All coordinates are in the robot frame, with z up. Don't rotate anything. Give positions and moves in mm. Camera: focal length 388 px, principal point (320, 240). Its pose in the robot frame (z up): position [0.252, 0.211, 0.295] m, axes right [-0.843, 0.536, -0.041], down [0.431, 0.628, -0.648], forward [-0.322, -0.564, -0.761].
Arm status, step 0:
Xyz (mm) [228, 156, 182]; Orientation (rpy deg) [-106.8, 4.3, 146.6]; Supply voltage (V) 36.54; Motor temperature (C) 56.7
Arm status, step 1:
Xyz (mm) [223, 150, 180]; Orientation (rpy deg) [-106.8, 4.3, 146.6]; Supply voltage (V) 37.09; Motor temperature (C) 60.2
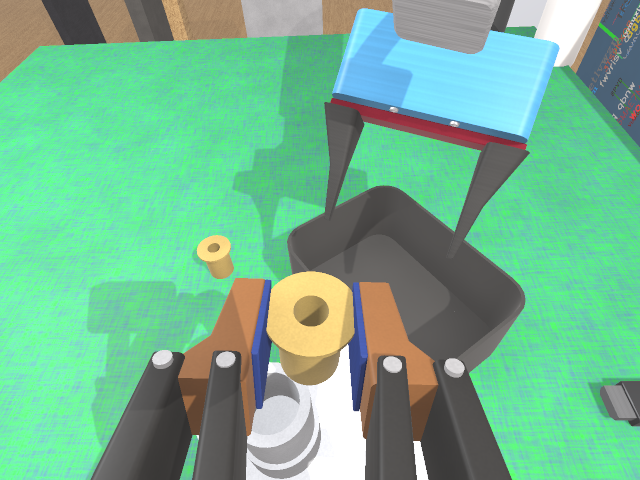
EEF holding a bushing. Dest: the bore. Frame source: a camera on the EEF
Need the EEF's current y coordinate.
150
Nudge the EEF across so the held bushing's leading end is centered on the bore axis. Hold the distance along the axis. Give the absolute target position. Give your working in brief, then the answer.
Now at [223, 150, 180]
Move by [20, 3, 0]
x: 223 + 20 = 243
y: 150 + 3 = 153
z: 180 + 0 = 180
Answer: [243, 153, 180]
